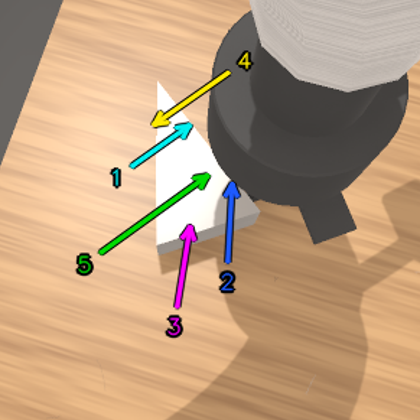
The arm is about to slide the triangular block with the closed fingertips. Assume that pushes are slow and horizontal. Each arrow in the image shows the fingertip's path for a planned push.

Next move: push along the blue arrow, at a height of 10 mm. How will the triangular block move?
It slides, and turns counterclockwise by about 30° (seen from above).

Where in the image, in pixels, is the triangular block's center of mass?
[190, 185]

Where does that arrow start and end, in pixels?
From [227, 261] to [232, 184]
